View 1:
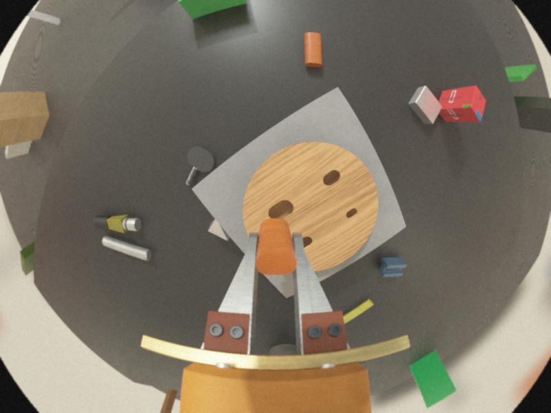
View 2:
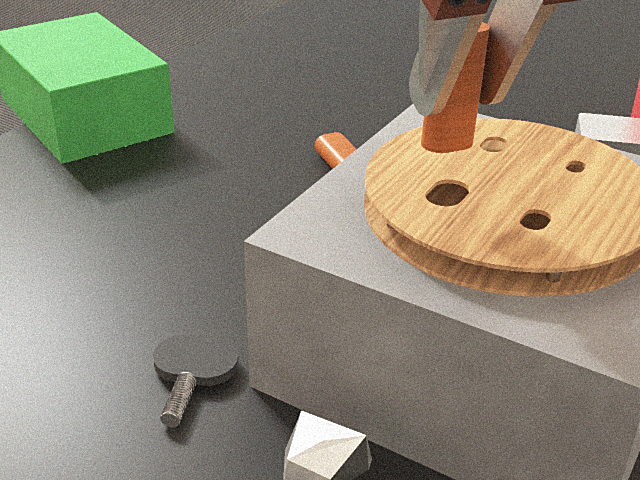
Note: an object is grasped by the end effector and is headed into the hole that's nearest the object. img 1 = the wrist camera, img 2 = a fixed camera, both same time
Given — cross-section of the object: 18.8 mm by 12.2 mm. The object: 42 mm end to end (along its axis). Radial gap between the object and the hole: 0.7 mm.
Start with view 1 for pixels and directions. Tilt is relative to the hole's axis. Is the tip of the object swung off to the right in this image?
No.

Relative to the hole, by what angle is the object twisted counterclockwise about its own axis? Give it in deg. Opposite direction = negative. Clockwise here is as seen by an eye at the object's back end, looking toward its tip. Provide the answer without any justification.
-35

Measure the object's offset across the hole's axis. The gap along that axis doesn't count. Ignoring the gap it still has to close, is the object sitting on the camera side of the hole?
No

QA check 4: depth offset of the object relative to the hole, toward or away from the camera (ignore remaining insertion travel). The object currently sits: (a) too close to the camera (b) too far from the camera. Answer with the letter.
b

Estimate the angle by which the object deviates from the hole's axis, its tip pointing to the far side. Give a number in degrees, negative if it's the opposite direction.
1
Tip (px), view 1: (274, 227)
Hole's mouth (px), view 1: (280, 211)
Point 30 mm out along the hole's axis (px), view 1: (281, 228)
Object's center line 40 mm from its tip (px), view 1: (276, 262)
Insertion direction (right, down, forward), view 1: [0.01, -0.33, 0.95]
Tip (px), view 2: (446, 143)
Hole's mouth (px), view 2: (447, 192)
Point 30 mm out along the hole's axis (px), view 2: (456, 118)
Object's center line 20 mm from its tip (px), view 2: (453, 89)
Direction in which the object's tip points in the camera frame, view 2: [-0.04, 0.84, 0.54]
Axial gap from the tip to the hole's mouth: 22.3 mm
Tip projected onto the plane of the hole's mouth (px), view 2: (440, 198)
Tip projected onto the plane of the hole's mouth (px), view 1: (274, 214)

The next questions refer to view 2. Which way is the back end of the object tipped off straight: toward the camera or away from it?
The back end is tipped away from the camera.

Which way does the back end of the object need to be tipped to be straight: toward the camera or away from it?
The back end needs to be tipped toward the camera.
